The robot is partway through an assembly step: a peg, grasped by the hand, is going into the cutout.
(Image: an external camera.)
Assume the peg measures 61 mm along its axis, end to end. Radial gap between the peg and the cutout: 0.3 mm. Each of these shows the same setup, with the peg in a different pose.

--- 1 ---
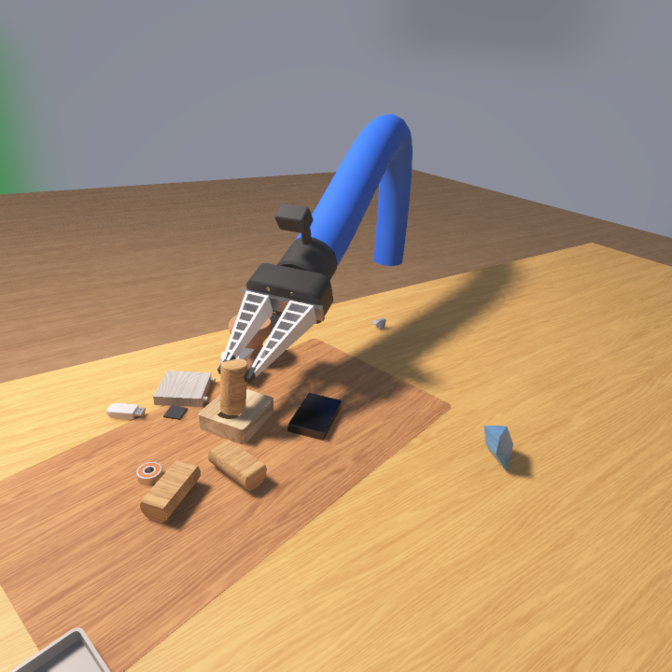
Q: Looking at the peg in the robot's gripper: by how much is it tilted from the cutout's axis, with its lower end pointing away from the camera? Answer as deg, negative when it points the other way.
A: -4

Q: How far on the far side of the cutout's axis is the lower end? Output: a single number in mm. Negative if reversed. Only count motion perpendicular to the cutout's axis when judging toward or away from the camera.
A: -2.8

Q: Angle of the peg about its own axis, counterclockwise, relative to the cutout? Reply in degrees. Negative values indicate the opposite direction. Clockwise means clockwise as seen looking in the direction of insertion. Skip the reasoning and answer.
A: -28

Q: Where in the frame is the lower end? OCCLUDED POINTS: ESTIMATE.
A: (232, 409)

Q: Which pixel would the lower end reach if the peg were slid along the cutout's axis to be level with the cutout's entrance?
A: (232, 412)

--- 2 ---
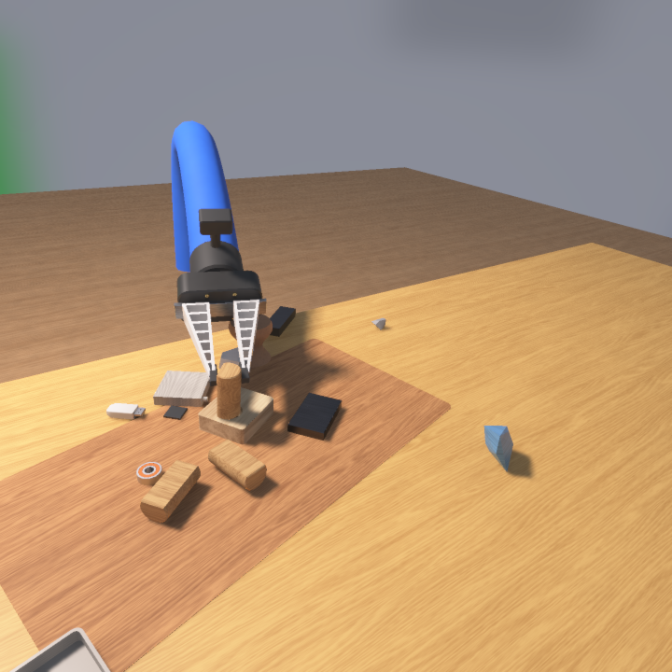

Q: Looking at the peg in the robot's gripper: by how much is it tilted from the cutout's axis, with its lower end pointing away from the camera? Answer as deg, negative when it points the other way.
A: 5

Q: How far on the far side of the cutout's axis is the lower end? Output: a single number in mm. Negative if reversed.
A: -4.1

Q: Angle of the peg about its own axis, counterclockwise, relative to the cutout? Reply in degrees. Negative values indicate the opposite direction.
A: 17

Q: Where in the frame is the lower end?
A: (227, 411)

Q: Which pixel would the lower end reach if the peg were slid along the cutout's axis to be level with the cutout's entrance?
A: (227, 413)

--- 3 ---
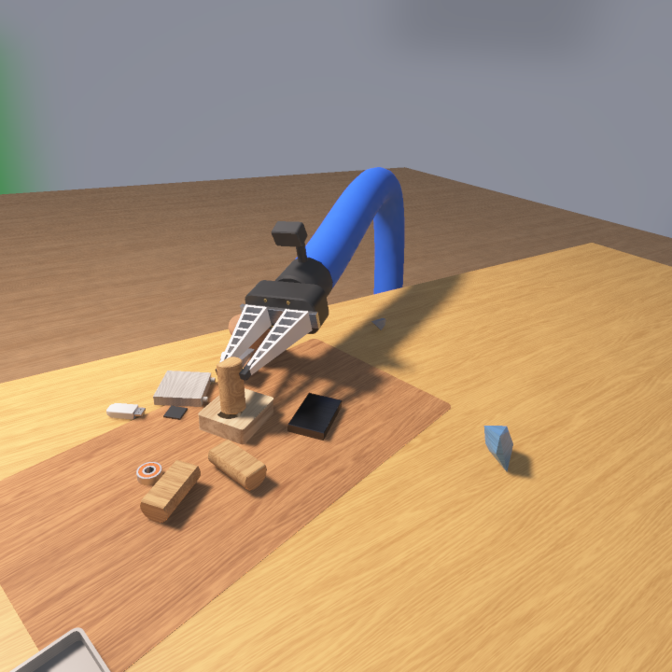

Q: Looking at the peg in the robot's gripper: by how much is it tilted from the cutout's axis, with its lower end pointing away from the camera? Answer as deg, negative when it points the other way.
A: -10

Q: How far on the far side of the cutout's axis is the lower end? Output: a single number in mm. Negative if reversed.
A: 0.7

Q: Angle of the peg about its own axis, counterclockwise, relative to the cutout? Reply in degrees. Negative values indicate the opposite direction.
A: -1

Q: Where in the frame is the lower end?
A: (233, 408)

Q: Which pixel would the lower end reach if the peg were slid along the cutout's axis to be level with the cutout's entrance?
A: (233, 410)

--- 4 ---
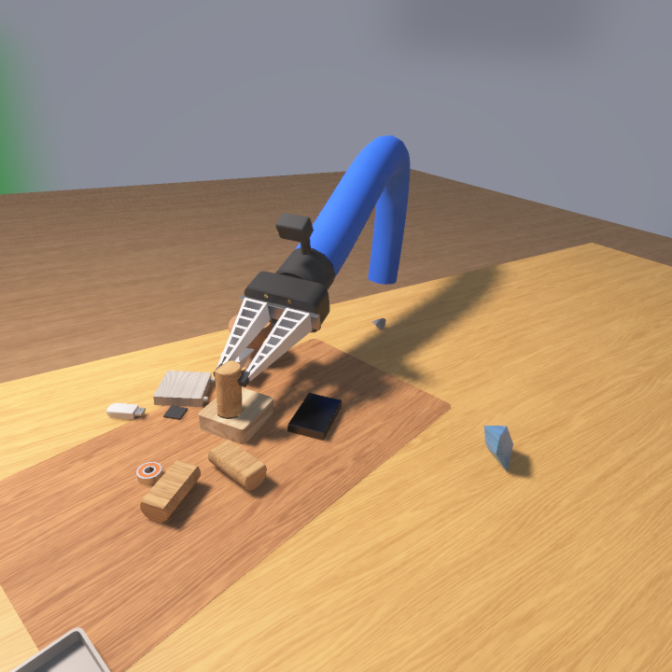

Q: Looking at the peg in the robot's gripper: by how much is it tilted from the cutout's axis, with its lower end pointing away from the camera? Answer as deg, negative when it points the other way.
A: 0

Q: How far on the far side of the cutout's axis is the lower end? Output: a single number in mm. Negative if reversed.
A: 0.0

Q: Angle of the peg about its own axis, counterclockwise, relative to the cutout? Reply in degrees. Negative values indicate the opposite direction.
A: 0

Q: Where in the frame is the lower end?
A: (229, 410)

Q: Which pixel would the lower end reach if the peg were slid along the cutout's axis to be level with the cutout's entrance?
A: (229, 411)

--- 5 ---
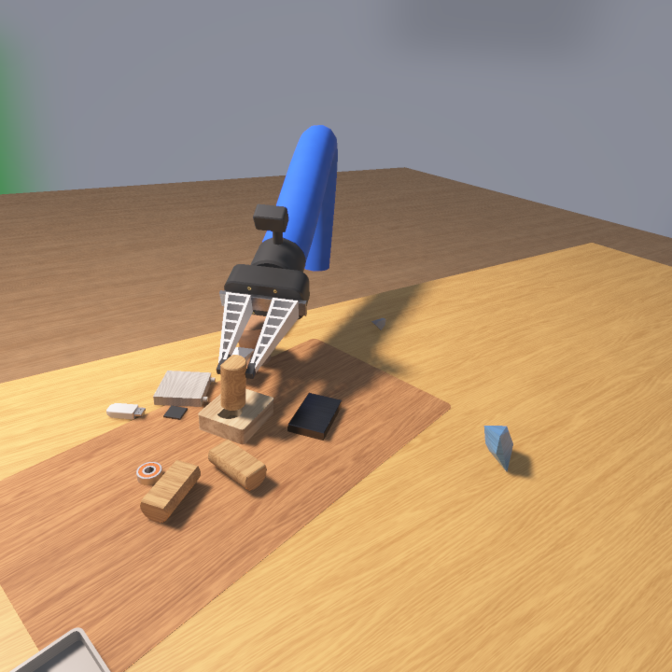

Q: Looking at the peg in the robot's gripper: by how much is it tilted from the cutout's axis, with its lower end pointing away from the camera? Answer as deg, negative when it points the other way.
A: 5

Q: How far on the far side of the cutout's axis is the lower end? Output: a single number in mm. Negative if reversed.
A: 5.2

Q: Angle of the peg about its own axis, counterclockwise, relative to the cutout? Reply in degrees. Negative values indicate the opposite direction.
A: 1

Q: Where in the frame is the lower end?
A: (232, 402)

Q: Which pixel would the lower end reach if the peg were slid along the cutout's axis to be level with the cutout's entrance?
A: (233, 408)

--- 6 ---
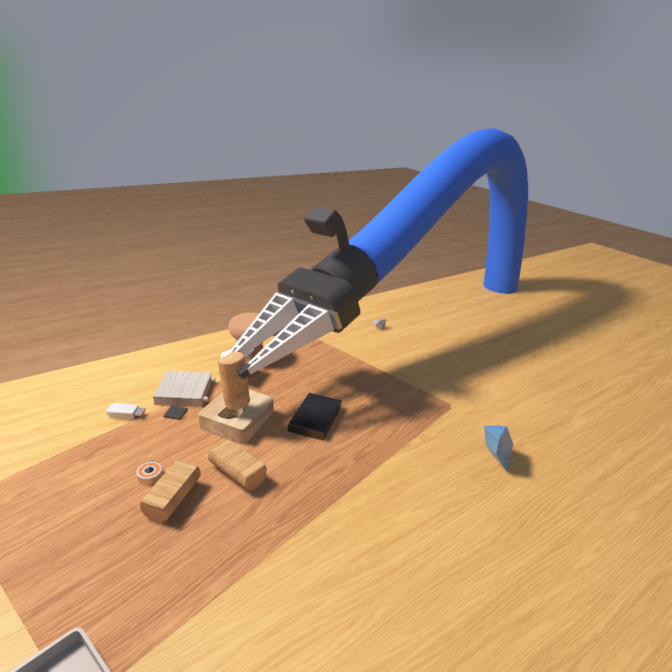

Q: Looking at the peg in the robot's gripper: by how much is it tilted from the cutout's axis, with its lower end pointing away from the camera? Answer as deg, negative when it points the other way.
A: -4

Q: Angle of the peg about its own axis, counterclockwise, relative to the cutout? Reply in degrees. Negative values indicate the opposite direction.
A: -11

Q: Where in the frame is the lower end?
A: (237, 402)

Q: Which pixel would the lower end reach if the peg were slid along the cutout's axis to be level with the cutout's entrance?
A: (237, 410)

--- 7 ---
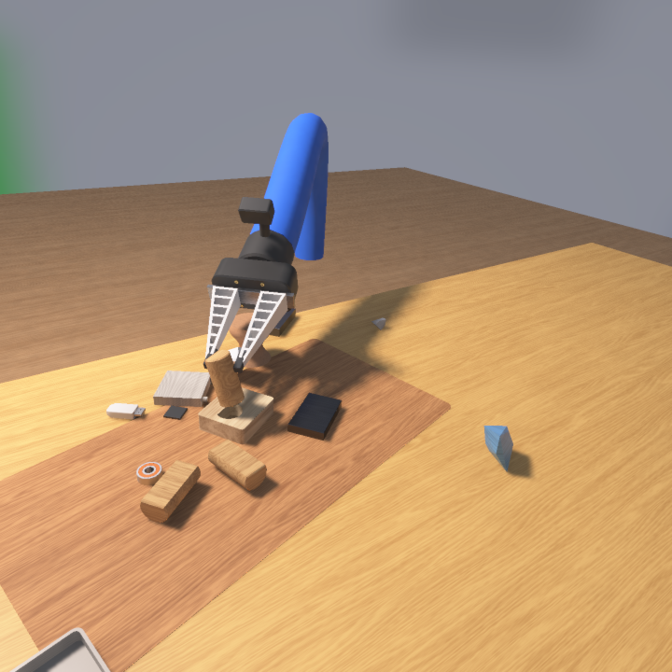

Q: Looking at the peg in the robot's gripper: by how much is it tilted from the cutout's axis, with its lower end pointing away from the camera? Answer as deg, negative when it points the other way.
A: -10

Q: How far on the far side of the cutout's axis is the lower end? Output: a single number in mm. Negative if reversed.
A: 1.8

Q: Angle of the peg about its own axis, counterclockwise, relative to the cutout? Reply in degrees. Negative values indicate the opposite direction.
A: -2

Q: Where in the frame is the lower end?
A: (232, 401)

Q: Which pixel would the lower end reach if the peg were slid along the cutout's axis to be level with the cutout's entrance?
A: (232, 409)

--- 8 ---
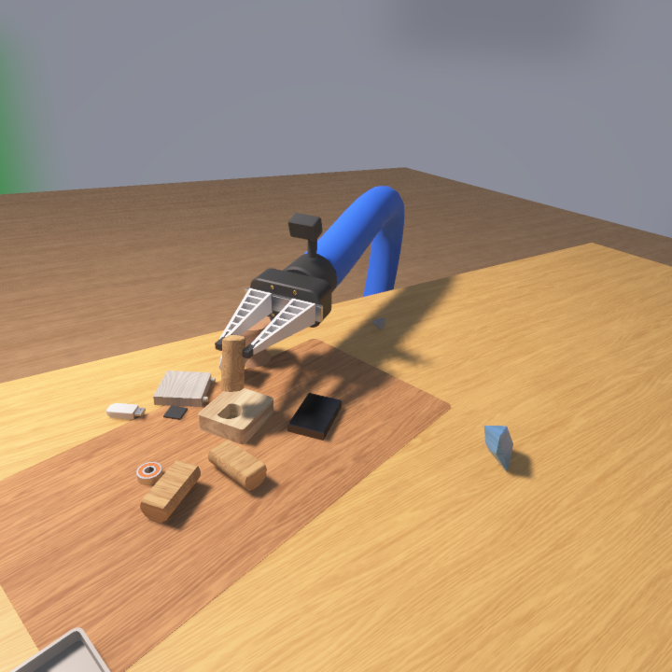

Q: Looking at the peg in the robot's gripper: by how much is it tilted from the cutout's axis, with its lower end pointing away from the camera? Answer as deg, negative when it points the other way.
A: -17

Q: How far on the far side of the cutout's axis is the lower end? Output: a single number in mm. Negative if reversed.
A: 3.5

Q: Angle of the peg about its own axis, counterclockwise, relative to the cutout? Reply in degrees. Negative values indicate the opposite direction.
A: 20

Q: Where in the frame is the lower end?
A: (230, 388)

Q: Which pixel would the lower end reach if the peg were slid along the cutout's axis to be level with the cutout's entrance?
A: (231, 409)
